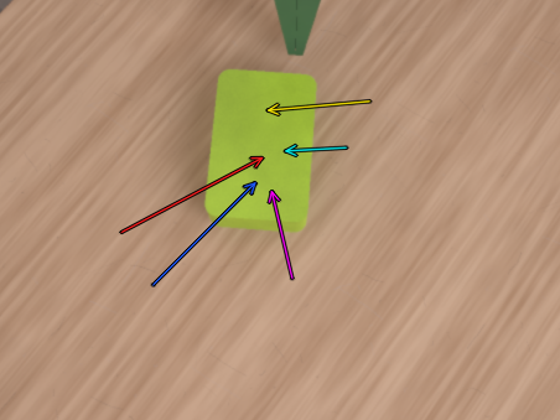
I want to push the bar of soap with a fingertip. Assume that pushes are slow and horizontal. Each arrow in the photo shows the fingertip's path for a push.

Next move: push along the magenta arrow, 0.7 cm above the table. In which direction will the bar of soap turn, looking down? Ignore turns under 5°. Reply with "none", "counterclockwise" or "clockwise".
none

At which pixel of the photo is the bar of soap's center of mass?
(262, 151)

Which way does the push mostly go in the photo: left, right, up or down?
up

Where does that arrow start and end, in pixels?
From (292, 278) to (271, 191)
